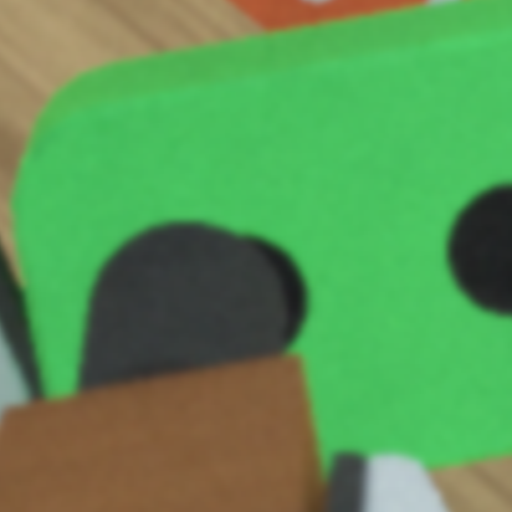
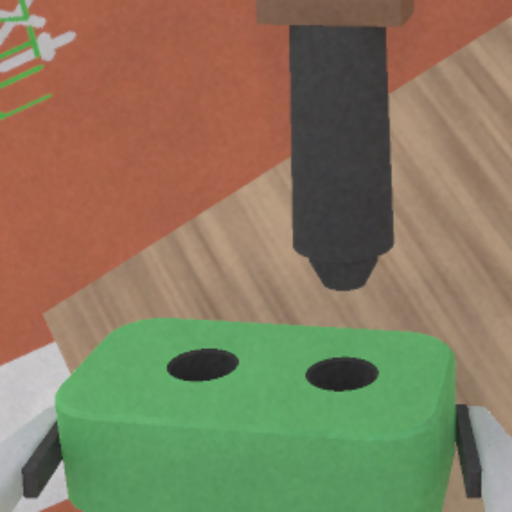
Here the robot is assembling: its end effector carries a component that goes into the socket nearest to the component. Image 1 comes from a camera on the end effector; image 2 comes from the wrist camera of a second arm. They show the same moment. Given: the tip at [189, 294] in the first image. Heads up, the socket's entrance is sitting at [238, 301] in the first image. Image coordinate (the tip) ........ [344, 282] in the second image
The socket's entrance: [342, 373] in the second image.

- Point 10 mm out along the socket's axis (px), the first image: [236, 340]
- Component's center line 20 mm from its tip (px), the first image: [177, 382]
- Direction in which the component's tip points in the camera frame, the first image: [-0.05, -0.15, 0.99]
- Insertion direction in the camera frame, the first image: [-0.06, -0.15, 0.99]
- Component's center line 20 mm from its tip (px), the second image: [340, 134]
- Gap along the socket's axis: 16.6 mm
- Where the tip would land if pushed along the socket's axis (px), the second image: [348, 394]
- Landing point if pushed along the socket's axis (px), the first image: [195, 232]

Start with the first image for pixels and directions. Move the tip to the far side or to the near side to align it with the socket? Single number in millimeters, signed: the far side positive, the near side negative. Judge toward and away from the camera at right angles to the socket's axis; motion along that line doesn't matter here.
+5.0
